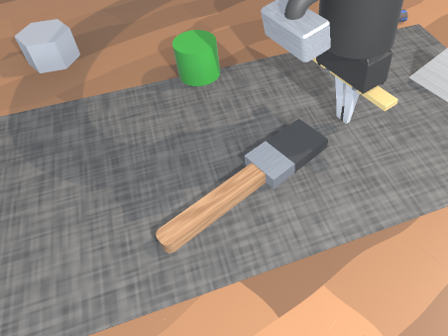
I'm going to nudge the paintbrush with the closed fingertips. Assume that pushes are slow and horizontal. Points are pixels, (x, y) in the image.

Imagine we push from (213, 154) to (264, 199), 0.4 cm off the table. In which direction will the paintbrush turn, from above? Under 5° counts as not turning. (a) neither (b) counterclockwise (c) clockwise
b
